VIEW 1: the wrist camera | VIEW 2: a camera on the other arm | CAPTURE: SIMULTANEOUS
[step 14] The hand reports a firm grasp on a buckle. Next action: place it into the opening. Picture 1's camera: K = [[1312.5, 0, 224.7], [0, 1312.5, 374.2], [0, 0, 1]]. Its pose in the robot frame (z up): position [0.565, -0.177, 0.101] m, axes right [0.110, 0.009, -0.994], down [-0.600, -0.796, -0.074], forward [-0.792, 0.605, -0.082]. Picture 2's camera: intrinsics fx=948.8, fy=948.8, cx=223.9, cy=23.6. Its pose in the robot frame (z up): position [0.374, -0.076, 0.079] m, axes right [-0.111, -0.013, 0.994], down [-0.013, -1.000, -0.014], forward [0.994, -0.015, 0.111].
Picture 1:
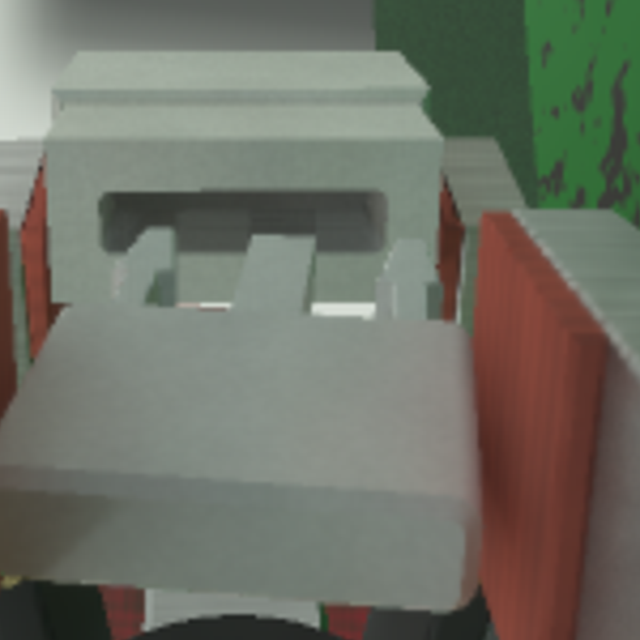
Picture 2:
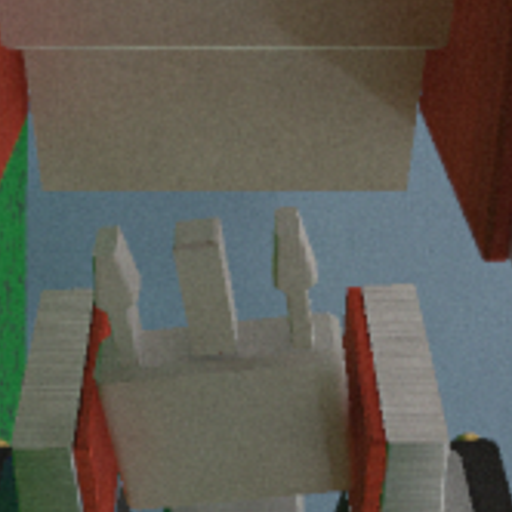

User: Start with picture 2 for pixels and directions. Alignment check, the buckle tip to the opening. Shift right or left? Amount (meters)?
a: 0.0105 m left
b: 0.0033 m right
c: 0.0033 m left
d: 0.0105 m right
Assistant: b

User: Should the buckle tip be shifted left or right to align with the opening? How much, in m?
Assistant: 0.0033 m right

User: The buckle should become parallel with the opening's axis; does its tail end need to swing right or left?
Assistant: left

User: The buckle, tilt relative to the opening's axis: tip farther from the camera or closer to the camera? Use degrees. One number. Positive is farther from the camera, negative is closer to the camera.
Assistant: 8

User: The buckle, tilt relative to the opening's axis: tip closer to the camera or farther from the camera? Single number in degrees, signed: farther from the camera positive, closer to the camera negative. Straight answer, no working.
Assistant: 8

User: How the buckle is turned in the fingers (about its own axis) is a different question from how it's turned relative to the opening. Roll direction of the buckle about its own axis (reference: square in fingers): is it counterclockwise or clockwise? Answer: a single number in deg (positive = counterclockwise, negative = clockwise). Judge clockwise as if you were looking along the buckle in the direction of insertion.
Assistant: 1

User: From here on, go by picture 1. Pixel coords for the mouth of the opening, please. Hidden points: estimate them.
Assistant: (243, 222)

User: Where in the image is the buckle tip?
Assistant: (284, 262)

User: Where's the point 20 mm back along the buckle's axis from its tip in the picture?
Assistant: (257, 378)

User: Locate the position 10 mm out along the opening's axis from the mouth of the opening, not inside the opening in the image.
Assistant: (245, 252)

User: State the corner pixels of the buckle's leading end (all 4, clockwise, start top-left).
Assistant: (145, 227), (427, 239), (423, 298), (147, 284)

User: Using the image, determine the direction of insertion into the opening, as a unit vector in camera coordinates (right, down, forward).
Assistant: [0.00, -0.37, 0.93]

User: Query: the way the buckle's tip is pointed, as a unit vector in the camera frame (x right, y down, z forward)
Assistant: [0.14, -0.49, 0.86]

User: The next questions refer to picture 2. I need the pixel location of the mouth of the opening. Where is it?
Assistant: (224, 141)

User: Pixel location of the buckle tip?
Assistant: (196, 230)

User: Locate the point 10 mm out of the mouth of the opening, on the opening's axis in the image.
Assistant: (224, 210)

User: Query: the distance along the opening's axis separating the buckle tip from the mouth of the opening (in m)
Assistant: 0.0131

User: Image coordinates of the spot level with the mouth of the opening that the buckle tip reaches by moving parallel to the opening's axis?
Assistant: (194, 141)

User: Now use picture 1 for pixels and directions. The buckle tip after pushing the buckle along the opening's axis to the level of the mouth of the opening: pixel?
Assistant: (278, 222)
